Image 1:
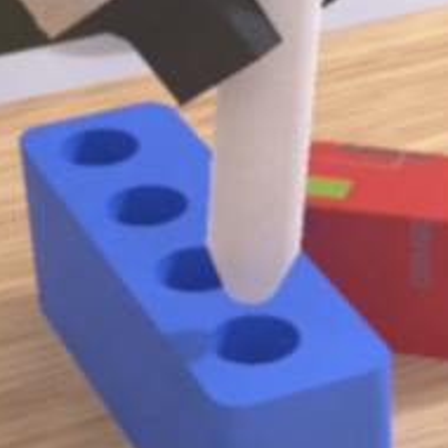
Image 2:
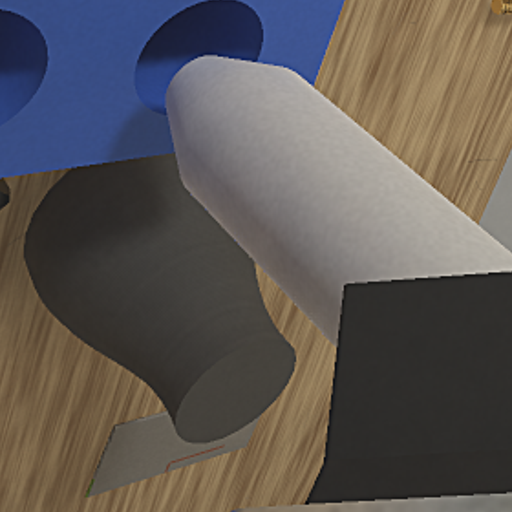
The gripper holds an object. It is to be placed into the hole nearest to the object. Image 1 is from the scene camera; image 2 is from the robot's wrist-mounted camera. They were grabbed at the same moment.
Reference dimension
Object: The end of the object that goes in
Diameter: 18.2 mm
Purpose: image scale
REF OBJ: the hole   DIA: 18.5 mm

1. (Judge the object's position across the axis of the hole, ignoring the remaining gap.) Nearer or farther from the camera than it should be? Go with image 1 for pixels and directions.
farther
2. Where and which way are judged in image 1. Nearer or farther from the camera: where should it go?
nearer
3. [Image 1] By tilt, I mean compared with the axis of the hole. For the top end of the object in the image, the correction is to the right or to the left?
left
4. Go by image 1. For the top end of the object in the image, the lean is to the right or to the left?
right
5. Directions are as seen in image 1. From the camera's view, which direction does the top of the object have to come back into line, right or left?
Left
